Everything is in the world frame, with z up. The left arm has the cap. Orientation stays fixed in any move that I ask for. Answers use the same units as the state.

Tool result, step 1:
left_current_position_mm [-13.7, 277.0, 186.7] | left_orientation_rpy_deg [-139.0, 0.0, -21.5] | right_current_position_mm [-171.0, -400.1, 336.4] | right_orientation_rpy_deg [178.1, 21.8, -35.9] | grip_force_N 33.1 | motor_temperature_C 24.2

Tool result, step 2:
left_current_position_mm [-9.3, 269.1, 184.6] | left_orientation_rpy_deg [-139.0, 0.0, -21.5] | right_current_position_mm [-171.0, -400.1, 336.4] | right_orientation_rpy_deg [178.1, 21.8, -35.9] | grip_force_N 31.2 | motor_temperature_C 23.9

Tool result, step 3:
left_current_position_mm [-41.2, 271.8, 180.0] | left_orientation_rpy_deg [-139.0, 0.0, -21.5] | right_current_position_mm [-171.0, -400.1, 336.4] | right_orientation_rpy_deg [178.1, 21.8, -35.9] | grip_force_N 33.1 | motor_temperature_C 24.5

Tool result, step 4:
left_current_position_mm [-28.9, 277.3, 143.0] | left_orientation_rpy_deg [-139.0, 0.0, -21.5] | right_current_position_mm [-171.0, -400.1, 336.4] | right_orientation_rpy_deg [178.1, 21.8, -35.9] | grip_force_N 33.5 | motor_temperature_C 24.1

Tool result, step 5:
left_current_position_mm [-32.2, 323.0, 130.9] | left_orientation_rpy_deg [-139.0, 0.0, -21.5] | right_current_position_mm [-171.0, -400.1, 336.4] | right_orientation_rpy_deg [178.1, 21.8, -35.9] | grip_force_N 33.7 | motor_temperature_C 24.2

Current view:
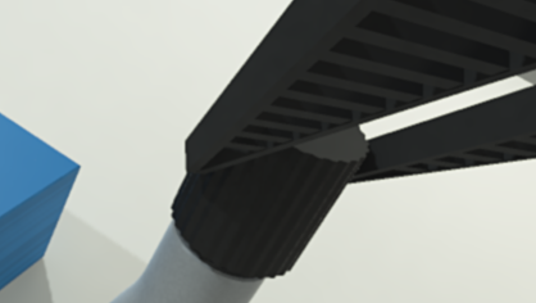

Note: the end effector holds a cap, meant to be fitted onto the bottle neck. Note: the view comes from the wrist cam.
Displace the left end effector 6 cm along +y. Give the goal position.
[-32.2, 383.0, 130.9]
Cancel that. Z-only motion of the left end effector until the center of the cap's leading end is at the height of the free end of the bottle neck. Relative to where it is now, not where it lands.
[0.0, 0.0, -2.7]
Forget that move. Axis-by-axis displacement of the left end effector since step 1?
[-18.5, 46.0, -55.8]
